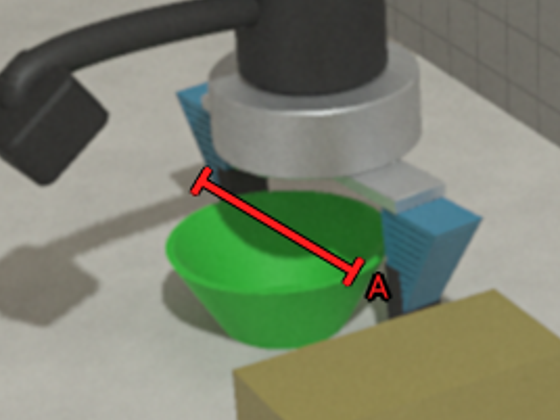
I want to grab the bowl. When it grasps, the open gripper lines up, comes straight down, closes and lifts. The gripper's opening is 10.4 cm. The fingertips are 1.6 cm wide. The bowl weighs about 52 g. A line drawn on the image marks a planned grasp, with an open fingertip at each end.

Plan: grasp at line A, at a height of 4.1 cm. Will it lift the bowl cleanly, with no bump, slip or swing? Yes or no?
No
